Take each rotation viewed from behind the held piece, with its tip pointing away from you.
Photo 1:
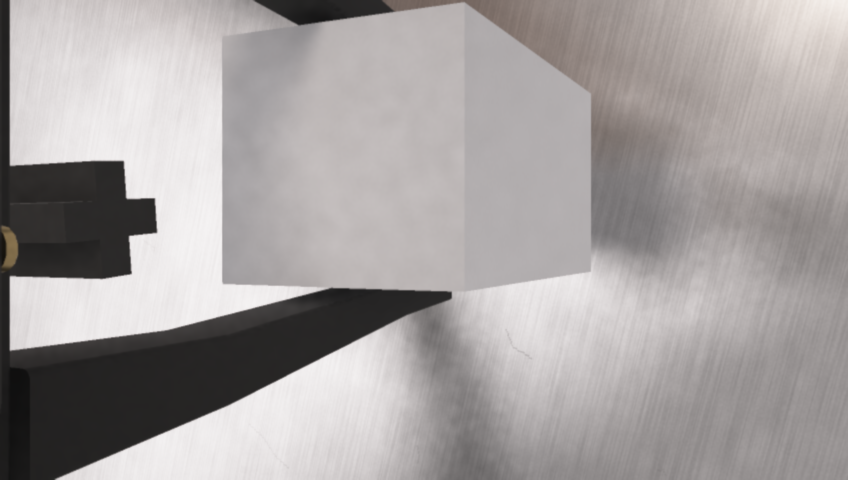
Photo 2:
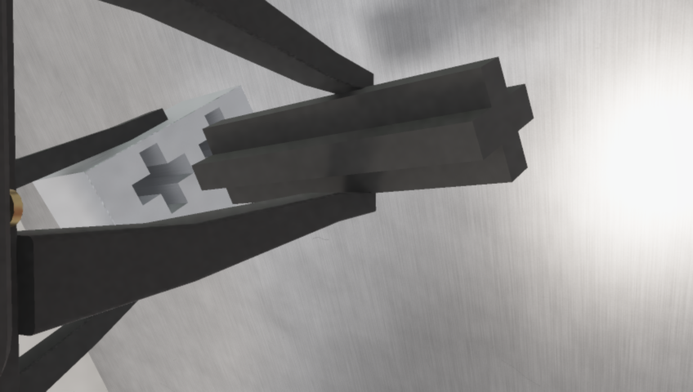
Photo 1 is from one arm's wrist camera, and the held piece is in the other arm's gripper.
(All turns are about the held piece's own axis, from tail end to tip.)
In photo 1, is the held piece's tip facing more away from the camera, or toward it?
Toward
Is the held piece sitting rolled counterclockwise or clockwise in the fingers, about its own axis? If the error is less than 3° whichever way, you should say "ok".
Counterclockwise
